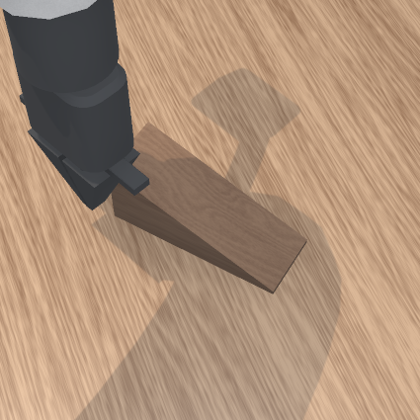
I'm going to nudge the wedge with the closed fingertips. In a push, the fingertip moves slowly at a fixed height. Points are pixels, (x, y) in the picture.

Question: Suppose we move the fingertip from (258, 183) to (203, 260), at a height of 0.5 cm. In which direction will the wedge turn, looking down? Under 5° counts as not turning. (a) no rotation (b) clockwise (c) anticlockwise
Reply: b
